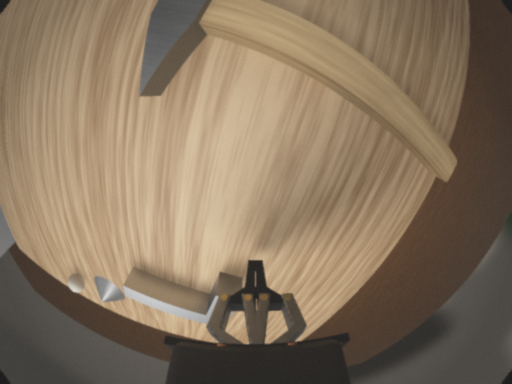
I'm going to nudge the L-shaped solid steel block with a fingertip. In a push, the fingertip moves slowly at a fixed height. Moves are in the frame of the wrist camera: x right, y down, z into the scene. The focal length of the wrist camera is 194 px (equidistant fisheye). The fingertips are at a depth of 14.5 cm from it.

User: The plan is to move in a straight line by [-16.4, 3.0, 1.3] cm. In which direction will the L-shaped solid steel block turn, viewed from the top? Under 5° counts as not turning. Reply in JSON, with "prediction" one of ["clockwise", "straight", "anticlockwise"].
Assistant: {"prediction": "straight"}
